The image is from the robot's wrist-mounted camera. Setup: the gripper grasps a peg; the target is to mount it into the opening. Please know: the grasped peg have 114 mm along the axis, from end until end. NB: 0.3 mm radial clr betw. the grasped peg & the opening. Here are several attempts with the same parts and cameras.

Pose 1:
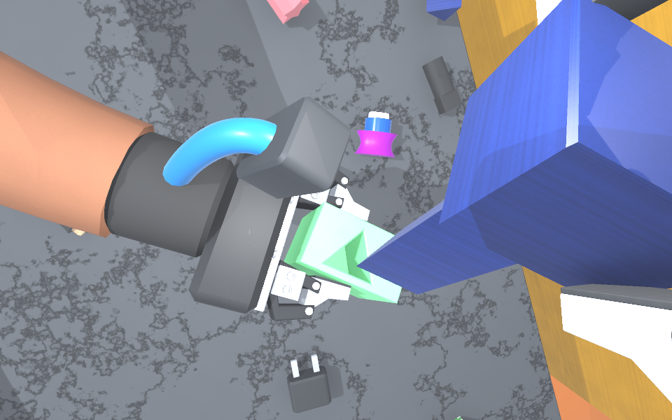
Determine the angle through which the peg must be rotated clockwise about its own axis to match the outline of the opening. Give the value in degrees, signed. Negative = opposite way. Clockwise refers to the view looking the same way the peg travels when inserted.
-2

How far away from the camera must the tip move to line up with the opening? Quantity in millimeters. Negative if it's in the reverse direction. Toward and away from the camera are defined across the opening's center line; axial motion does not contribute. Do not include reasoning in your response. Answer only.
1
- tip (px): (392, 262)
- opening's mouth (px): (353, 259)
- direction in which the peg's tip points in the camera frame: [-0.29, 0.37, 0.88]
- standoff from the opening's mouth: 50 mm

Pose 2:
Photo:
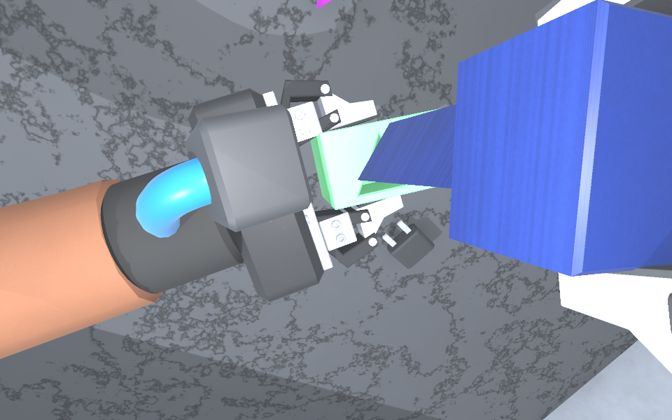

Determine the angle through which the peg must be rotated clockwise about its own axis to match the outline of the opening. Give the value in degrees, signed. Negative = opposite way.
-13

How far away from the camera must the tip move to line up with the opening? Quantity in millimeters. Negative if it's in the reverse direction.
2
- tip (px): (388, 161)
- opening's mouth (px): (386, 170)
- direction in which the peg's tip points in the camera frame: [-0.30, -0.11, 0.95]
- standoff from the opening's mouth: 9 mm

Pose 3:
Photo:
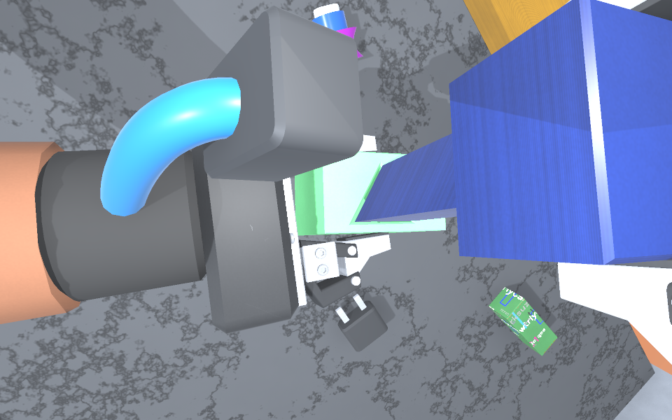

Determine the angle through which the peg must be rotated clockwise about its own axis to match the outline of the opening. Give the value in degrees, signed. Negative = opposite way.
0

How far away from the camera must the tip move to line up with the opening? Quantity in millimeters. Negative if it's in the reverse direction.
0
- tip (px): (384, 202)
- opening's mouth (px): (382, 202)
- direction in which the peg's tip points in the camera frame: [-0.32, 0.08, 0.94]
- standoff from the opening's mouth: 2 mm

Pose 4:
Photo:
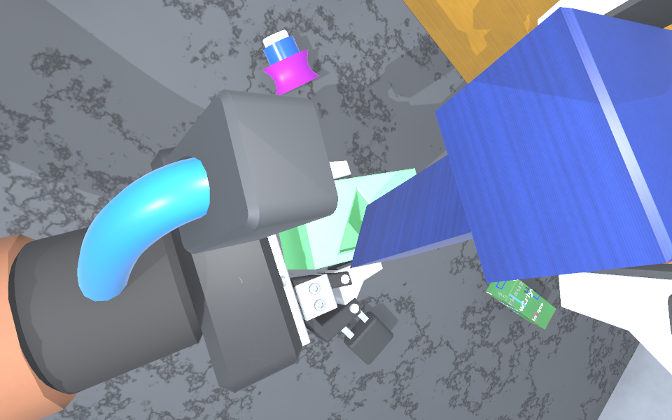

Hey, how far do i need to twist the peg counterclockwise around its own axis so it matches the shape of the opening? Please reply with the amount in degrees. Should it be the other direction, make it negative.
3
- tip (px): (375, 242)
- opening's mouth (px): (366, 226)
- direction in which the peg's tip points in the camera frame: [-0.38, 0.27, 0.89]
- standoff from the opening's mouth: 7 mm

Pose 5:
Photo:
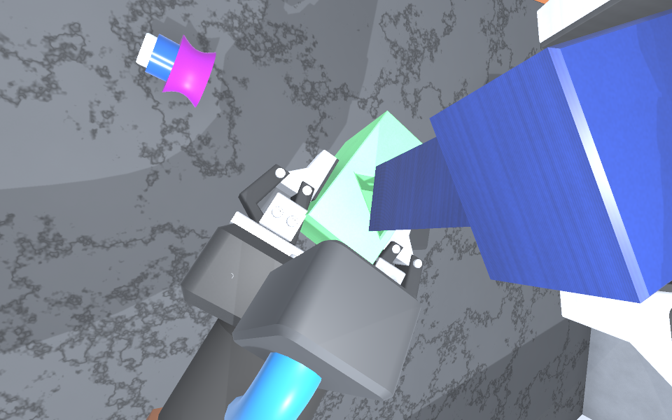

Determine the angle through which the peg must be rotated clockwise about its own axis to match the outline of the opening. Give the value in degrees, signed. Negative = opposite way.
-30

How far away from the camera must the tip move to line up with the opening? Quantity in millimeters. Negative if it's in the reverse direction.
-2
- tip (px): (389, 201)
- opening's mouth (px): (384, 198)
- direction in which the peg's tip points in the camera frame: [-0.30, 0.08, 0.95]
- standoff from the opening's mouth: 0 mm

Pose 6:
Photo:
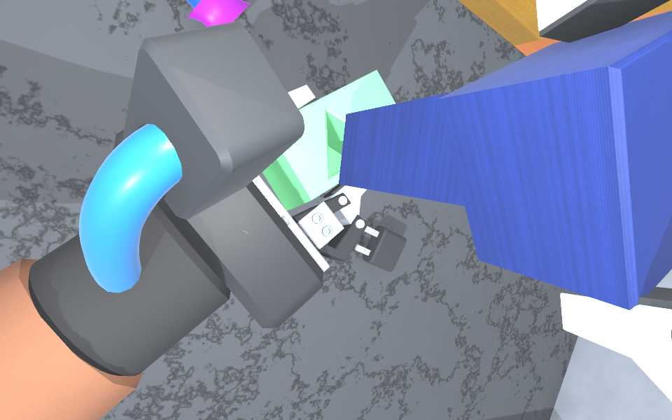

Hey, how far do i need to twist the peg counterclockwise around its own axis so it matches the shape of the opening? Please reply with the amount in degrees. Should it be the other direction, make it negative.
4

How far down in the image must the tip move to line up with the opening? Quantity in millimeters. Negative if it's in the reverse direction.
-6
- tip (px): (359, 151)
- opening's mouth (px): (346, 144)
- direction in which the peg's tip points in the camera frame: [-0.46, -0.15, 0.88]
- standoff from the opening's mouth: 8 mm

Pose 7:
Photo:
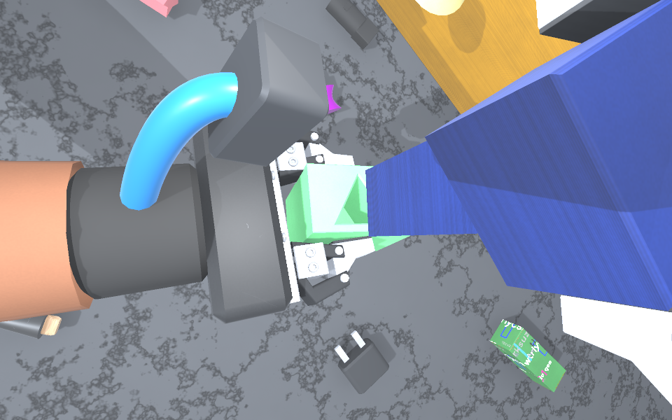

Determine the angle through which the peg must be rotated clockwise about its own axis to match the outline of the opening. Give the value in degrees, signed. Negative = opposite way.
31

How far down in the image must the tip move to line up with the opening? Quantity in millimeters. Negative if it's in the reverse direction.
-7
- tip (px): (384, 203)
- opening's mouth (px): (362, 206)
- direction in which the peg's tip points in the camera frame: [-0.32, 0.08, 0.94]
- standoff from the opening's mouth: 26 mm
